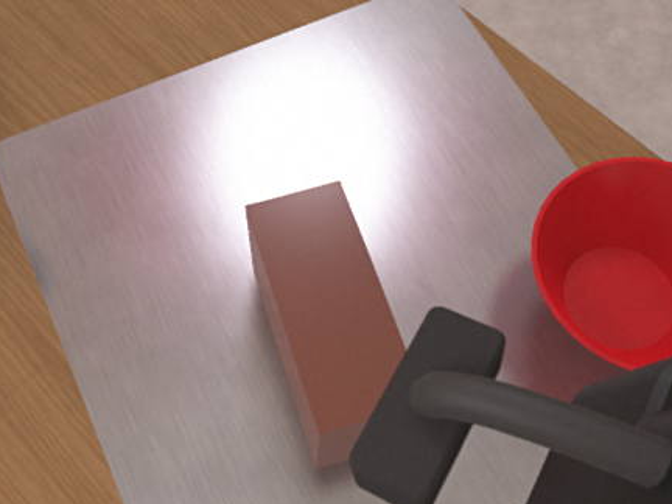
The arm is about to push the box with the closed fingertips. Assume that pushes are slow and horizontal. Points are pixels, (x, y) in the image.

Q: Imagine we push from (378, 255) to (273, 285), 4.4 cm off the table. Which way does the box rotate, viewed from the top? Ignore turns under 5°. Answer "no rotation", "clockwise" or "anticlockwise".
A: anticlockwise
